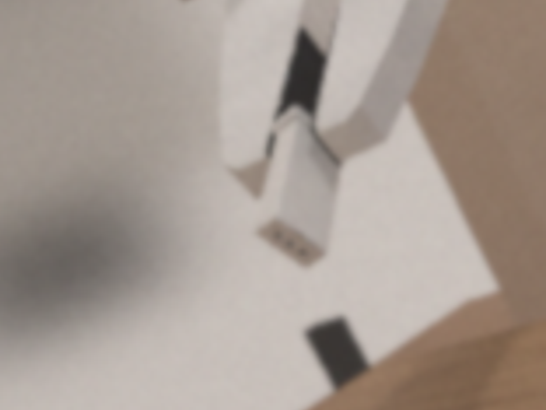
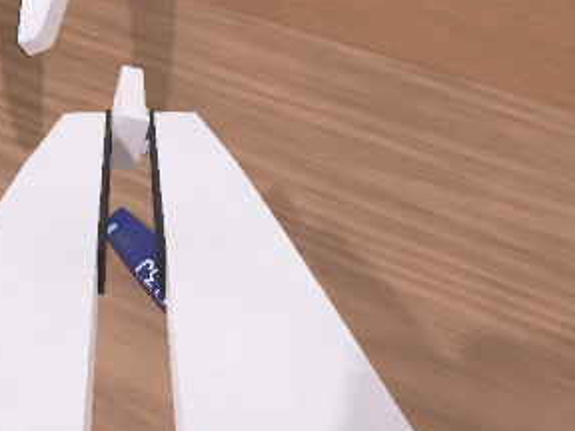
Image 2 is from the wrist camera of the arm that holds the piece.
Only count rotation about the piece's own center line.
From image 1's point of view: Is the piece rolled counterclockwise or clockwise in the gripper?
counterclockwise

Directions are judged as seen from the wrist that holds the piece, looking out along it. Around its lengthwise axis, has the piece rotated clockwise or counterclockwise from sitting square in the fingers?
clockwise

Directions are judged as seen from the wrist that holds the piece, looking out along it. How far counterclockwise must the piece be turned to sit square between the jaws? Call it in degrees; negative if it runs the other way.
14
